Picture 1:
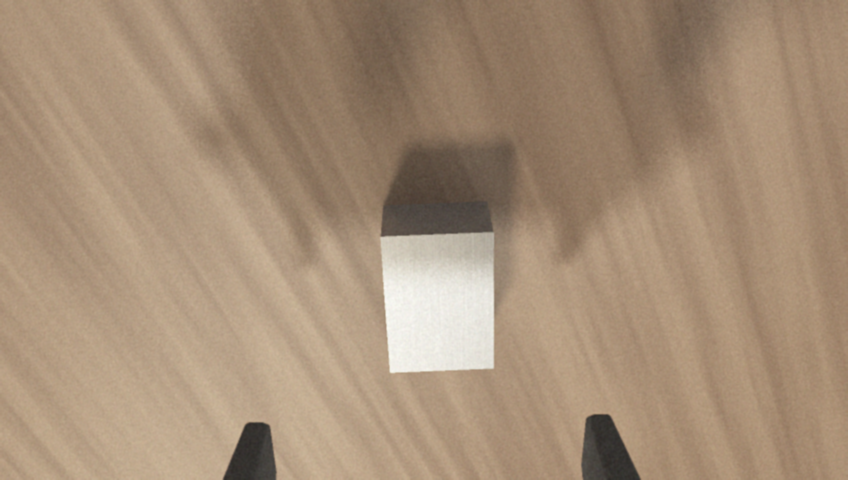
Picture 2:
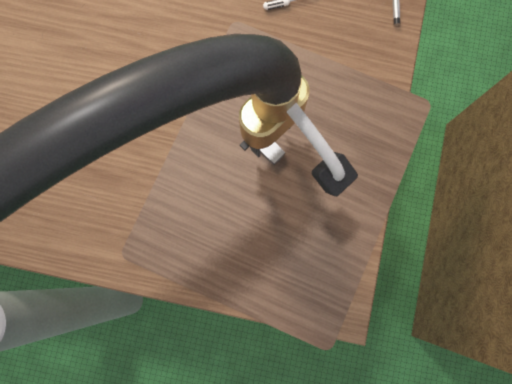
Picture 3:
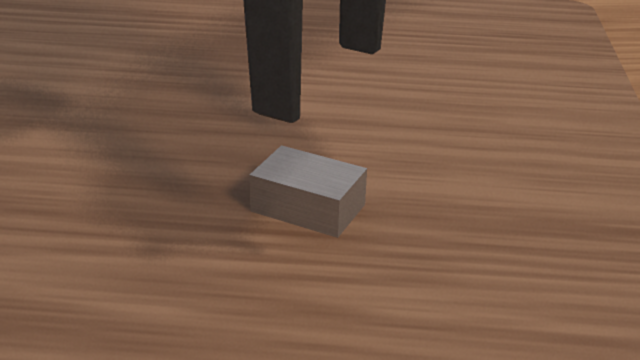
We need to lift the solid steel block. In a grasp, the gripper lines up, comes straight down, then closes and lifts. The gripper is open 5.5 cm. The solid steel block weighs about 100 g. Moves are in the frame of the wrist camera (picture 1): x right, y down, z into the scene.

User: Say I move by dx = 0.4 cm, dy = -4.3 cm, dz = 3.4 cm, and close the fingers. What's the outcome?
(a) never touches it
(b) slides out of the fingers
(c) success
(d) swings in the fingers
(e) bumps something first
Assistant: c

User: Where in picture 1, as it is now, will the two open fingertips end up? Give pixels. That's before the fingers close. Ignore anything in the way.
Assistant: [319, 215] and [567, 210]

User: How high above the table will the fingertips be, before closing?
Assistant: 0.4 cm

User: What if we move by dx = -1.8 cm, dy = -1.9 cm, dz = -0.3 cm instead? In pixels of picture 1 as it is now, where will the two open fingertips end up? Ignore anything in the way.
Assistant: [163, 344] and [480, 336]

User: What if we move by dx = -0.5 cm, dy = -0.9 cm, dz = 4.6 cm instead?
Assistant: [291, 358] and [523, 353]

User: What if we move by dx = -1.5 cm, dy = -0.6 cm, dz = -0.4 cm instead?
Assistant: [182, 422] and [501, 415]

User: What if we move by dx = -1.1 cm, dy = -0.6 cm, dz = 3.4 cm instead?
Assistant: [255, 381] and [503, 376]

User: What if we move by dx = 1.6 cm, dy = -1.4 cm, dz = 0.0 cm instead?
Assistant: [366, 373] and [675, 366]
